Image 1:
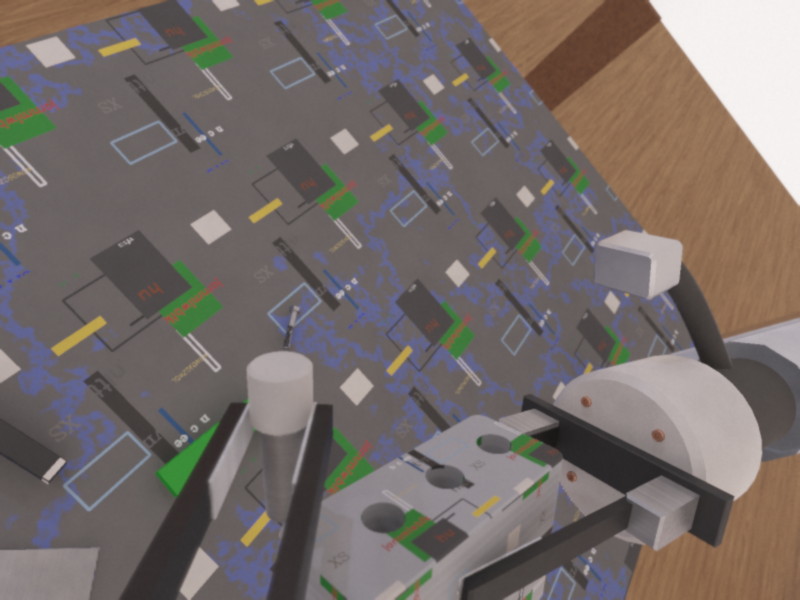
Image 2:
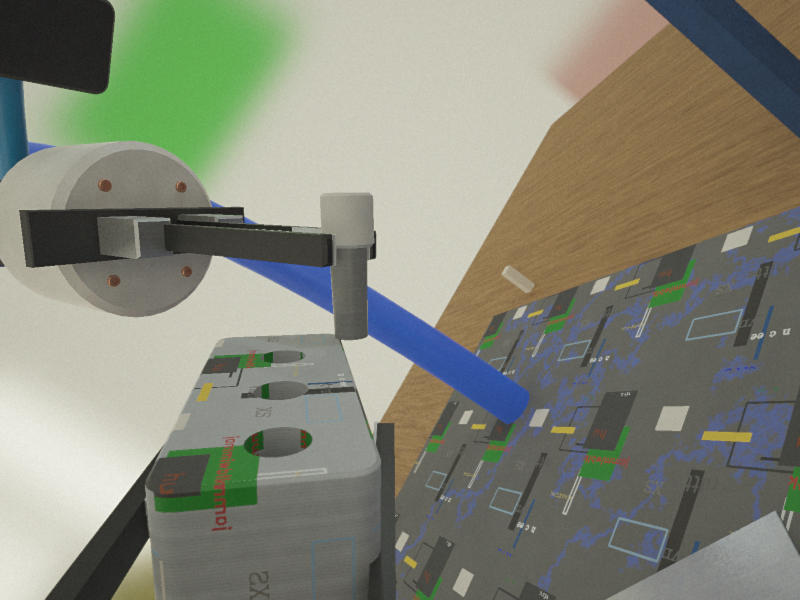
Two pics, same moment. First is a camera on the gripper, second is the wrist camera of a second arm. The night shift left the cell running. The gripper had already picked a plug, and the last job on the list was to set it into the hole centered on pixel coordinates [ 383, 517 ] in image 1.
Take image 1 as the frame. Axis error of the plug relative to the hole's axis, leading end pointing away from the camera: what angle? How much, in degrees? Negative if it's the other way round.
2

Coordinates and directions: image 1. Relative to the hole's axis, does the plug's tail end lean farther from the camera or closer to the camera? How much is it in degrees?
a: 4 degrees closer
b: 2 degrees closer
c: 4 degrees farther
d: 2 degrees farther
b
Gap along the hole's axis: 0.3 mm
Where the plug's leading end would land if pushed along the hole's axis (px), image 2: (351, 337)
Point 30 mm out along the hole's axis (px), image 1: (386, 424)
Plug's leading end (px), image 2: (351, 336)
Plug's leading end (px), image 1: (285, 508)
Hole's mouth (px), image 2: (283, 356)
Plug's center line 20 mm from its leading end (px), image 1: (283, 449)

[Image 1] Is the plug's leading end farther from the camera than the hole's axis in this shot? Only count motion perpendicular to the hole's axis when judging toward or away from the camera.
Yes

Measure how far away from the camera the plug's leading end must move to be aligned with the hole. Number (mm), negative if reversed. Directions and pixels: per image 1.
-5.2
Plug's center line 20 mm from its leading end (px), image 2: (349, 275)
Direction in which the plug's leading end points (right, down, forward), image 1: [-0.04, 0.94, 0.33]
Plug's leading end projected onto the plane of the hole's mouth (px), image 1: (285, 509)

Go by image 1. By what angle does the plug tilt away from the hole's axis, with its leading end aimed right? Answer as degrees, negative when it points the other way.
0
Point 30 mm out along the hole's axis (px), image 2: (279, 252)
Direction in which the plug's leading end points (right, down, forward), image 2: [0.02, 0.98, 0.18]

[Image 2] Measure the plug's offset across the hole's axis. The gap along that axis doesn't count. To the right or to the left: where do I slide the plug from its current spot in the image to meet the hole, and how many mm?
To the left, 20.8 mm

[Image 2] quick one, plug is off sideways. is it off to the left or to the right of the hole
to the right
